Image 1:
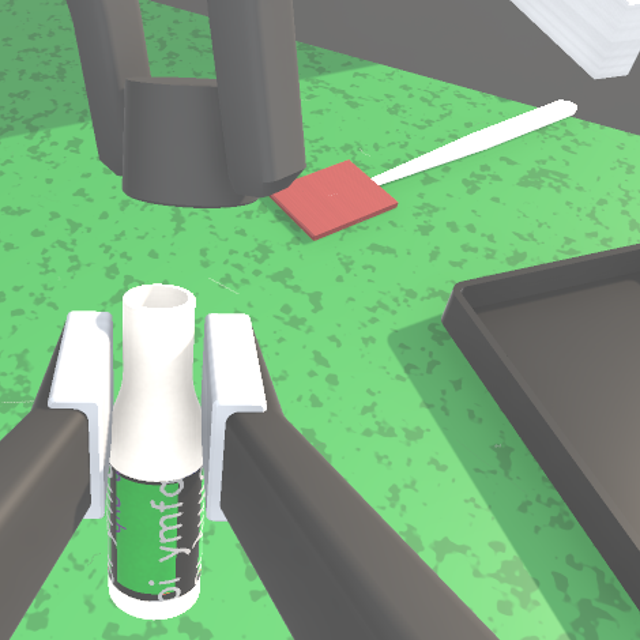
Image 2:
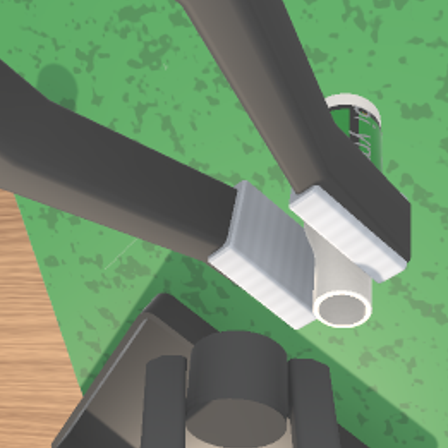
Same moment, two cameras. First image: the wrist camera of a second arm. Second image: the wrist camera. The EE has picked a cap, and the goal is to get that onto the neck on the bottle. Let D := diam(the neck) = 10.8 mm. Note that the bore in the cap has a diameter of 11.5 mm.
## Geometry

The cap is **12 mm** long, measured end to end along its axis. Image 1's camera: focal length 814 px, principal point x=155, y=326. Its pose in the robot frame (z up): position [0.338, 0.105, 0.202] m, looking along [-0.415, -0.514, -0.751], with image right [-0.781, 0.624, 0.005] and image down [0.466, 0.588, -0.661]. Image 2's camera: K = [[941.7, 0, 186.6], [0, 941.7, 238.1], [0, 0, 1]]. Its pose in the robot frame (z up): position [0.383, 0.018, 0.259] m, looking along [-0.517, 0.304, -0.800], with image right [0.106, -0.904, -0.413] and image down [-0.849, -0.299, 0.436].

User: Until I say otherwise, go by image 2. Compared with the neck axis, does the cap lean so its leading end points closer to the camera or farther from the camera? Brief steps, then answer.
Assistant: Leading end at x=239, y=356
10 mm back along its center line: x=236, y=411
If it were straight, that would be at x=233, y=408
The difference has a component of 2.7 px farther from the camera
At about 3.67 px/mm, that's 2.7 / 3.67 = 0.7 mm
Its rear end leans asin(0.7 / 10) = 4° that way, so its leading end points closer to the camera
Final answer: Closer
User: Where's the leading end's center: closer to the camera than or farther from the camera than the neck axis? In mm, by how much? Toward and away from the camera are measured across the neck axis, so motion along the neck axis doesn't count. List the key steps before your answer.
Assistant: Image 2: leading end at x=239, y=356, neck at x=342, y=310
Image 1: leading end at x=190, y=194, neck at x=159, y=296
Let g be the gap along the axis, d the offset away from image 2's camera, and s the offset to the right in image 2
s ≈ -17.2 mm
In image 2 it looks 7.9 mm out along the axis: 0.76 g + 0.64 d + 0.04 s = 7.9
In image 1 it looks 3.4 mm across the axis (right is positive): 0.72 d - 0.7 s = 3.4
Solving: g = 21.4 mm, d = -12.0 mm
Final answer: 12.0 mm closer
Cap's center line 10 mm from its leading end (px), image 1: x=195, y=103
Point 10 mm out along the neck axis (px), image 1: x=160, y=232
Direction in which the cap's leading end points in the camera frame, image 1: [-0.04, 0.94, 0.34]
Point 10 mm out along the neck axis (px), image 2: x=341, y=353
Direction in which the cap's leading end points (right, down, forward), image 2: [0.08, -0.77, 0.64]
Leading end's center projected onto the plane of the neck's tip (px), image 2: x=249, y=261
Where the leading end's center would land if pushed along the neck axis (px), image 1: x=185, y=360
